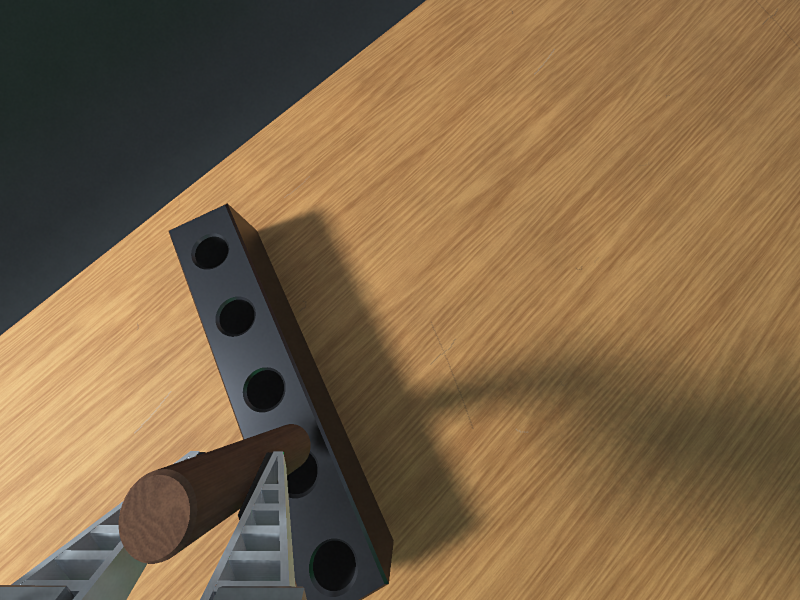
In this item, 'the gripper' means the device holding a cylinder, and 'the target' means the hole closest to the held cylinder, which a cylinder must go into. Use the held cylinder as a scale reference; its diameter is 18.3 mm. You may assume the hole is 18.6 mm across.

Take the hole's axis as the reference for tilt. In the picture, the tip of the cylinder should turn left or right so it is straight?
left

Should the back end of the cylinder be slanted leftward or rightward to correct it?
It should be slanted rightward.

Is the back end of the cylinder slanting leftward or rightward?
It slants leftward.

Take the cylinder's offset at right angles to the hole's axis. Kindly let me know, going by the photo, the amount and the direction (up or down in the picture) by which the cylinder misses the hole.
Up, 13.2 mm
